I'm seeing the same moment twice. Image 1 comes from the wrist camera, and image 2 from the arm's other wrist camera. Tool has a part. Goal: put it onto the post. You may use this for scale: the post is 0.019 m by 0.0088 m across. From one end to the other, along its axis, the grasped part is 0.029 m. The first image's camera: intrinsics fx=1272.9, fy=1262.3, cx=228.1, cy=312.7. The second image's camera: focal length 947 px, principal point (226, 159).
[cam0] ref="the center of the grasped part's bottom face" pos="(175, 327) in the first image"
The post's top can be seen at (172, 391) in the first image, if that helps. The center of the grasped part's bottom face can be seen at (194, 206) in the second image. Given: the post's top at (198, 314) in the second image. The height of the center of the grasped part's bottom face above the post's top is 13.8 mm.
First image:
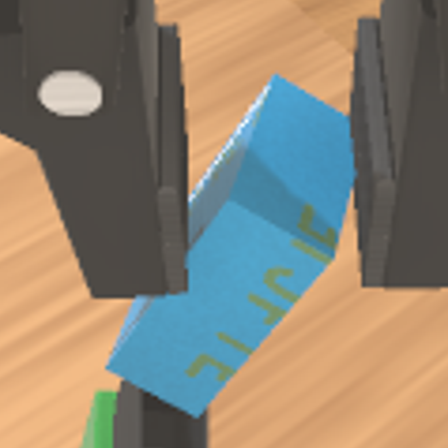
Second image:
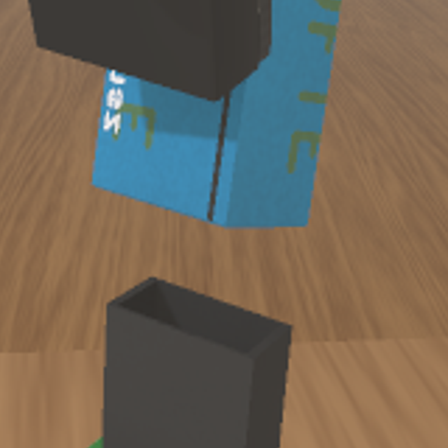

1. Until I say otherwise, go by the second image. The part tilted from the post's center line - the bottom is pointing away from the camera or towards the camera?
towards

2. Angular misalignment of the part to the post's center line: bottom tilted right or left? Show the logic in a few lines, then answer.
Bottom at (194, 206)
10 mm back along its center line: (208, 111)
If it were straight, that would be at (200, 114)
The difference has a component of 6.9 px right
At about 9.81 px/mm, that's 6.9 / 9.81 = 0.7 mm
Its rear end leans asin(0.7 / 10) = 4° that way, so its bottom points left
Answer: left

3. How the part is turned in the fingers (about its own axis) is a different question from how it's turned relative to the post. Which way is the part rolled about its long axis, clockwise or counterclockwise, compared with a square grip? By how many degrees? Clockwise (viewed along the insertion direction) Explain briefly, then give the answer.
Across its bottom, its midline runs from (152, 205) to (234, 206)
Square in the fingers, that would run from (163, 208) to (223, 204)
So it's rolled about 16° clockwise
Answer: clockwise, 16 degrees

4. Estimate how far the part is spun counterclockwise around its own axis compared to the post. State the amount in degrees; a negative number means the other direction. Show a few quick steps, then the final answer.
Across its bottom, its midline runs from (152, 205) to (234, 206)
Matched to the post, that would run from (165, 209) to (221, 203)
So it's rolled about 18° clockwise
Answer: -18

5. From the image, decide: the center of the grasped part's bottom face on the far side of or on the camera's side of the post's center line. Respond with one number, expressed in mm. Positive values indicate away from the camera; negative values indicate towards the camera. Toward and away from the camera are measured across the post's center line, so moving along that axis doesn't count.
-2.0

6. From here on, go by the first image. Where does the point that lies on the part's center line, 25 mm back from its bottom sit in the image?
(283, 186)

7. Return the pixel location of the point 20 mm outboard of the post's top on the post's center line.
(207, 298)

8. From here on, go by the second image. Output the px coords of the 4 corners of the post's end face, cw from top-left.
(106, 303), (151, 276), (292, 325), (253, 359)

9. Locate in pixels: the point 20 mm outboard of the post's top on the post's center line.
(210, 144)

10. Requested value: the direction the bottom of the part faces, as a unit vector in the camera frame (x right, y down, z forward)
[-0.14, 0.99, 0.09]

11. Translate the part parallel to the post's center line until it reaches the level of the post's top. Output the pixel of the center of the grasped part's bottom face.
(187, 322)

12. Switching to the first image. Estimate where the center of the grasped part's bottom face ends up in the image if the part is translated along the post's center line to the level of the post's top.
(153, 389)

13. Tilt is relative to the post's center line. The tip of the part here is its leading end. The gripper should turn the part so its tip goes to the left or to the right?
So the tip goes to the right.

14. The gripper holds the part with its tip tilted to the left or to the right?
The tip is tilted to the left.
